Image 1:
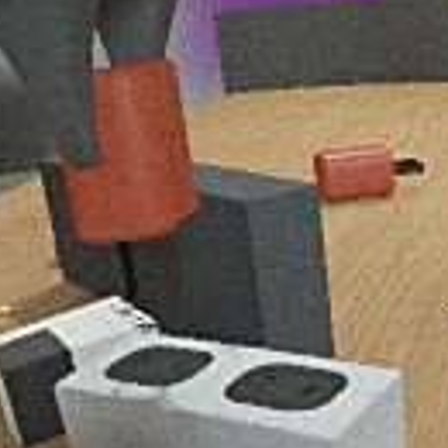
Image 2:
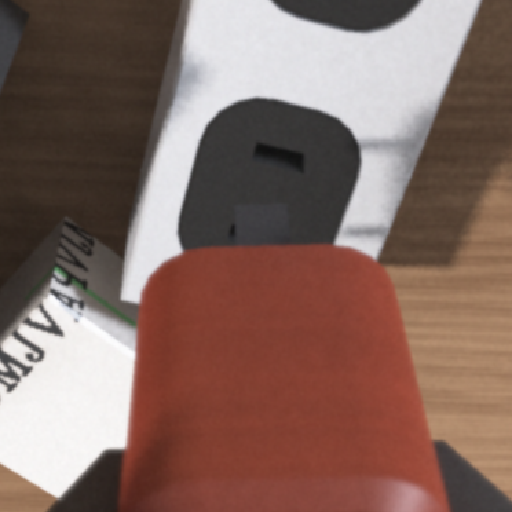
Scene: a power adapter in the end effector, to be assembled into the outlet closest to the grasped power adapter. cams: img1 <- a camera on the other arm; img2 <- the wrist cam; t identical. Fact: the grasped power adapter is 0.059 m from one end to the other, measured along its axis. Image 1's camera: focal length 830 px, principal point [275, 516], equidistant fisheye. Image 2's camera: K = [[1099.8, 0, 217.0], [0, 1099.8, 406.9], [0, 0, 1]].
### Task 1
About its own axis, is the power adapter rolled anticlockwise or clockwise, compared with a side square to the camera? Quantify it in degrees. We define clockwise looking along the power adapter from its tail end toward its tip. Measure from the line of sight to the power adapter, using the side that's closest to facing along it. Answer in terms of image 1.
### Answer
Can't tell exactly from this view: somewhere between 40 degrees clockwise and 11 degrees clockwise. I'd look again from closer, or from another side.

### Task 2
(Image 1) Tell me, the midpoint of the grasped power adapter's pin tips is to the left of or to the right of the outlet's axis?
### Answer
Right

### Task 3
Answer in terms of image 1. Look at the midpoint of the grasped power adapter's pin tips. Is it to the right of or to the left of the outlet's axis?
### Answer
Right

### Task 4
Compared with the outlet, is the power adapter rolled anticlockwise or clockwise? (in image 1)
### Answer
Anticlockwise

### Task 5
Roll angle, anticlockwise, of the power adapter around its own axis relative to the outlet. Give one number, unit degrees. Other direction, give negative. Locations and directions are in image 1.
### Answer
16

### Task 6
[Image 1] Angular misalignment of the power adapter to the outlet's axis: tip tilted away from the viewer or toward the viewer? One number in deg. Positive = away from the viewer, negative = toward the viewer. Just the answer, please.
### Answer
-1

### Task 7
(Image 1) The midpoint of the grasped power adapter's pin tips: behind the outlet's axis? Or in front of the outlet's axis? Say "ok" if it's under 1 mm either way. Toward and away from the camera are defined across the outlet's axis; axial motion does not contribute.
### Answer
ok

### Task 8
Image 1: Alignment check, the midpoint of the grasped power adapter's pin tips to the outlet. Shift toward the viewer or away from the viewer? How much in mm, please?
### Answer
0.8 mm toward
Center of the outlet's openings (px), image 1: [158, 364]
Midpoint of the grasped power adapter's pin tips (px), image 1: [153, 297]
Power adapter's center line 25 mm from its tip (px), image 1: [135, 203]
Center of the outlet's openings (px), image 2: [267, 199]
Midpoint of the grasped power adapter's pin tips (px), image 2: [261, 254]
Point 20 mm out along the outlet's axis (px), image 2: [275, 272]
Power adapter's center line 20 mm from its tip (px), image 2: [267, 345]
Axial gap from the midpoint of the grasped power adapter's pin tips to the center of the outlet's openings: 18.1 mm
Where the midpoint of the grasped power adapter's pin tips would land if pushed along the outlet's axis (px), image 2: [255, 189]
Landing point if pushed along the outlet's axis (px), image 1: [166, 361]
